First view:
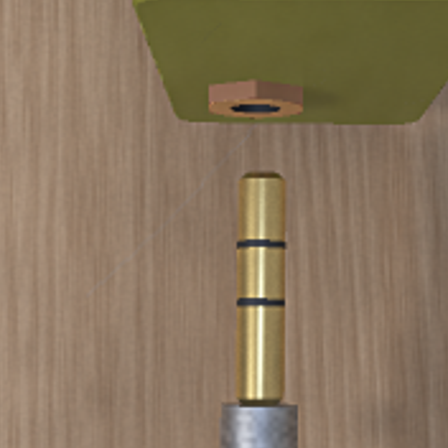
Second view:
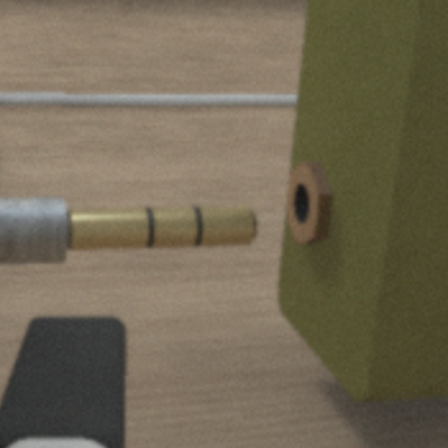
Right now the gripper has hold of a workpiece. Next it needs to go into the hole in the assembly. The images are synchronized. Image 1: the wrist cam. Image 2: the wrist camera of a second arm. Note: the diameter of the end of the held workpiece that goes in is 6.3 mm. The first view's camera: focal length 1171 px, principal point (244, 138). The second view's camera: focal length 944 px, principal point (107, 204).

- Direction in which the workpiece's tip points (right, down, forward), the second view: [0.98, -0.02, 0.19]
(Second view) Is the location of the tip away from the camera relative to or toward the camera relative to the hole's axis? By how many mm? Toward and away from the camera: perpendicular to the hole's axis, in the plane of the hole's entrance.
0.1 mm away
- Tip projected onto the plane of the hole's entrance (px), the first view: (262, 113)
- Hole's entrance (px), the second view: (301, 203)
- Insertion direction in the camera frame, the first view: [0.01, -0.99, 0.17]
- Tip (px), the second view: (252, 225)
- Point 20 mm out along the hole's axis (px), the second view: (179, 206)
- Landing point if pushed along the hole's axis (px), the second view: (301, 224)
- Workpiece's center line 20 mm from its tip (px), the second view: (127, 228)
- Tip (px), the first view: (262, 173)
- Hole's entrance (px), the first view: (255, 108)
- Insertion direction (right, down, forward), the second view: [0.98, -0.02, 0.19]
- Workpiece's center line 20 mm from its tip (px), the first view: (260, 326)
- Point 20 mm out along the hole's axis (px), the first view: (253, 261)
